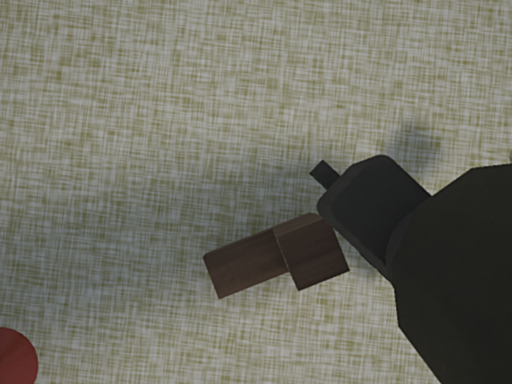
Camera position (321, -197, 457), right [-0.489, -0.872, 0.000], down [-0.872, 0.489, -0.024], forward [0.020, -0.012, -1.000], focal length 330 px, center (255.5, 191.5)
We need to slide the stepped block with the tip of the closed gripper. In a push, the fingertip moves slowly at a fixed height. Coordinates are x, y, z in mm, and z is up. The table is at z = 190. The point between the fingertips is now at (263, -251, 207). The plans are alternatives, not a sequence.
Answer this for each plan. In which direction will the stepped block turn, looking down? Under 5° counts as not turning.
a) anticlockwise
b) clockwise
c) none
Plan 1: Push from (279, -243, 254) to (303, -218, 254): a
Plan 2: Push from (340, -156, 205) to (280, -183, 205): a
